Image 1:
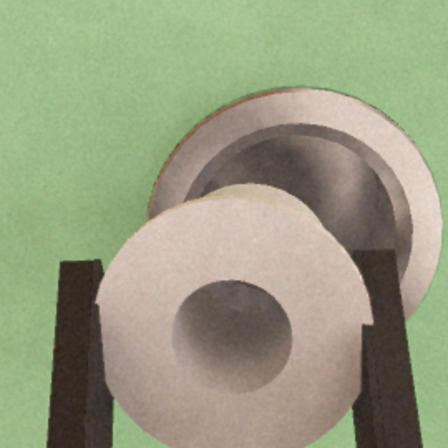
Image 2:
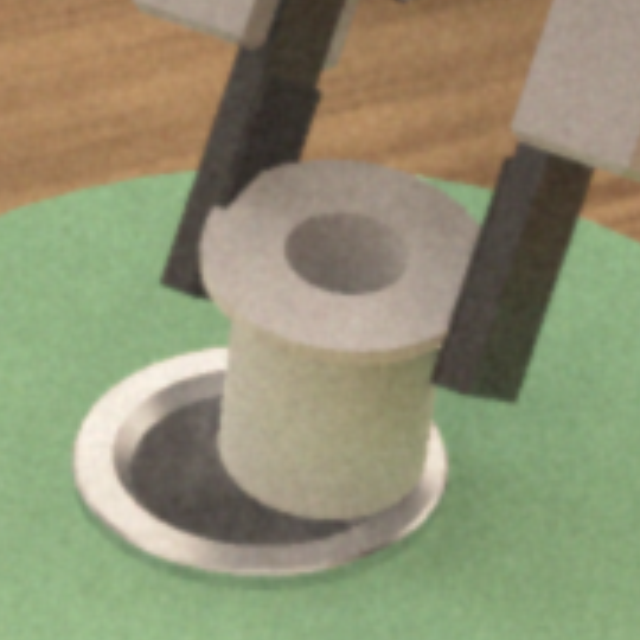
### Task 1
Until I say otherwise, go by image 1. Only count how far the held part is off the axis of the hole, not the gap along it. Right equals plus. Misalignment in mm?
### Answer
-7 mm
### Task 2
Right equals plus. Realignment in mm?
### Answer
7 mm
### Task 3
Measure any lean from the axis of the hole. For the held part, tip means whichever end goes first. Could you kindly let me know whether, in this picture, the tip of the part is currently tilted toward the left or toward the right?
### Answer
The tip is tilted toward the right.
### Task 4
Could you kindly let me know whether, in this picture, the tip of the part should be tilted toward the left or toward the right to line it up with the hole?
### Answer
The tip should be tilted toward the left.
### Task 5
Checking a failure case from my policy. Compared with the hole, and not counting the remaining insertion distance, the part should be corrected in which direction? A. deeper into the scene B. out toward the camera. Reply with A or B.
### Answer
B
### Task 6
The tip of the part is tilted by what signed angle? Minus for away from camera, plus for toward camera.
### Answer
-4°
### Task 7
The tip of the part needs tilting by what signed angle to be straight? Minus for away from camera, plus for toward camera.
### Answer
+4°
